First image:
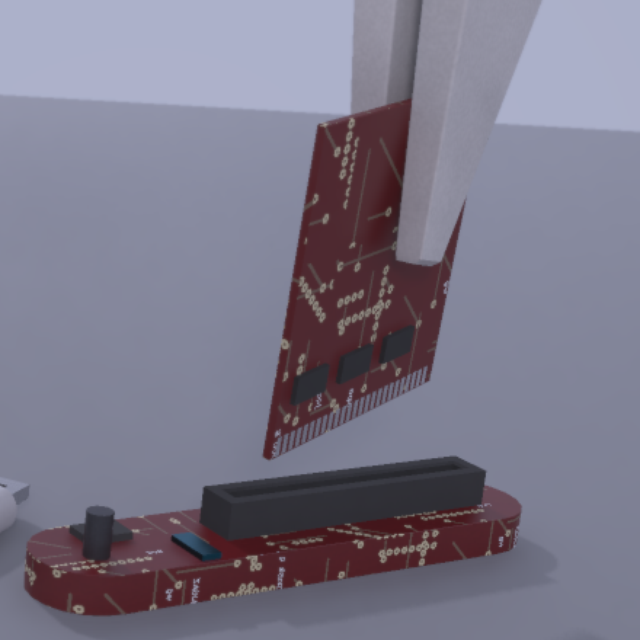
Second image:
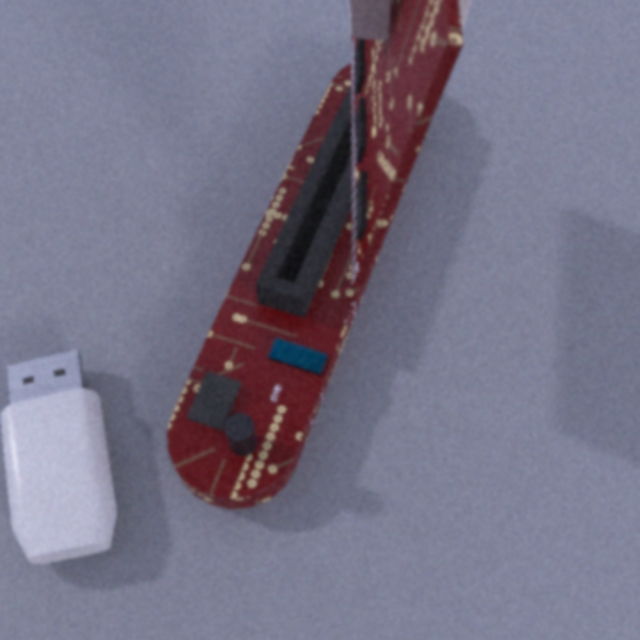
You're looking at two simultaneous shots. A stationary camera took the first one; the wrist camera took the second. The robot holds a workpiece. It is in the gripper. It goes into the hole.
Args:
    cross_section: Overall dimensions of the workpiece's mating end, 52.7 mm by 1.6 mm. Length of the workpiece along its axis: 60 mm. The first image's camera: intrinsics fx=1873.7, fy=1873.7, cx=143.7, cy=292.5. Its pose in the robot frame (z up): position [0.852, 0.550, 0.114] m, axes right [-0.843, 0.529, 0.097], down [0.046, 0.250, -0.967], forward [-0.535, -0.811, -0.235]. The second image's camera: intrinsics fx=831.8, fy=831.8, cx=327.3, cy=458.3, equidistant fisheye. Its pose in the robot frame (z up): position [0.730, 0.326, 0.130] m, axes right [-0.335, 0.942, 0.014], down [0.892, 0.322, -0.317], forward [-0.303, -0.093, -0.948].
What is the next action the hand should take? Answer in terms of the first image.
Swing the workpiece's upper end 2.8° left and 8.4° away from the camera, pivoting on its leading end. Turn it 19.5° clockwise, as seen from its upper end. Shift the workpiece 1.3 mm right and 8.4 mm away from the camera. Then push it straight in.
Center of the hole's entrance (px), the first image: (349, 478)
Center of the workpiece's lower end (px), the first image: (350, 417)
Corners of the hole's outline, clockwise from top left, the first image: (225, 490), (453, 461), (465, 467), (236, 496)
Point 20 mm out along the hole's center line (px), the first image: (363, 376)
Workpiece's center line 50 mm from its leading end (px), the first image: (398, 157)
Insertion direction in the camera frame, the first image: [-0.10, 0.97, 0.23]
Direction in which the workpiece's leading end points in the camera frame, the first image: [-0.12, 0.92, 0.38]
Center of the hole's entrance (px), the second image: (336, 166)
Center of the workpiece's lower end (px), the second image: (356, 151)
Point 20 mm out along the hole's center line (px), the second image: (338, 96)
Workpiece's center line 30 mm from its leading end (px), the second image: (389, 40)
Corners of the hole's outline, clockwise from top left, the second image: (371, 72), (386, 76), (294, 281), (276, 276)
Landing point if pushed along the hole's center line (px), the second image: (352, 199)
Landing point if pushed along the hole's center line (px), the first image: (340, 491)
